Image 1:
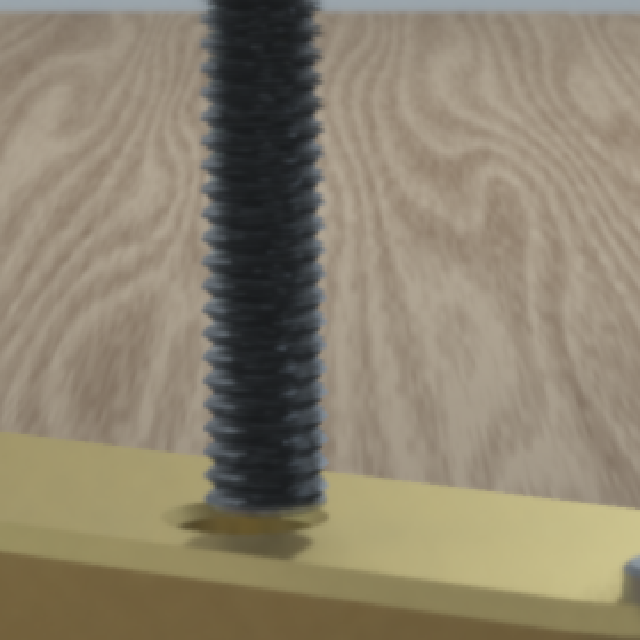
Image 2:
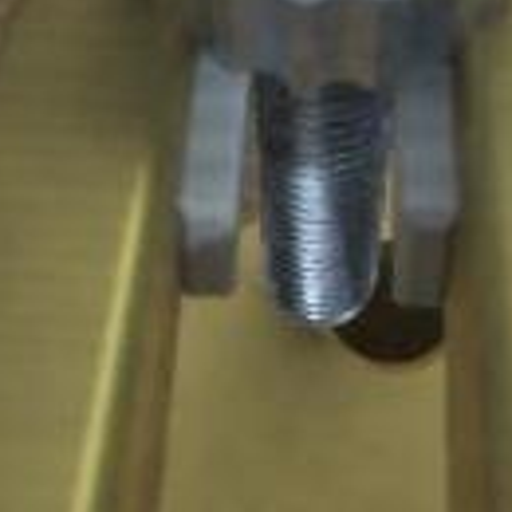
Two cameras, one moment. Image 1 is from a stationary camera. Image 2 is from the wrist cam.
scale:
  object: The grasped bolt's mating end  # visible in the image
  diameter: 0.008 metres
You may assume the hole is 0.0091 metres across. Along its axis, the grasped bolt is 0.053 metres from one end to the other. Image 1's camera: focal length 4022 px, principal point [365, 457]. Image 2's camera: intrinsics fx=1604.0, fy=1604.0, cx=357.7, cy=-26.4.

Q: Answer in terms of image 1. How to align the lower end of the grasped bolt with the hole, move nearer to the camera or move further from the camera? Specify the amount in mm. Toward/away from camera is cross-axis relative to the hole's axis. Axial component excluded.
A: further, 4.9 mm

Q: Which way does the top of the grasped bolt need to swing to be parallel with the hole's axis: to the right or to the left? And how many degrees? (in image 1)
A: right, 1 degree

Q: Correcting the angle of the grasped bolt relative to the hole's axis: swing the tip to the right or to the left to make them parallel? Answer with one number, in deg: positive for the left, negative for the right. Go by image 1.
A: 1
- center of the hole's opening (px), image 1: [244, 516]
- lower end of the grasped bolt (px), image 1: [266, 505]
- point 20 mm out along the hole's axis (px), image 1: [243, 209]
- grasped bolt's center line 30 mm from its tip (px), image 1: [261, 31]
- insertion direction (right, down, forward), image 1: [0.00, 0.98, 0.19]
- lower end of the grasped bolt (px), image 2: [319, 274]
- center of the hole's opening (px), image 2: [391, 296]
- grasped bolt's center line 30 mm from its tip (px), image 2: [325, 66]
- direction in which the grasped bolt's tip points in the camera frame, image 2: [-0.03, 0.52, 0.85]
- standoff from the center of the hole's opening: 1.8 mm
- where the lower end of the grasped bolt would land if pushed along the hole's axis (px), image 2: [319, 283]
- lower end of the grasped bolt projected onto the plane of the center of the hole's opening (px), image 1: [266, 532]
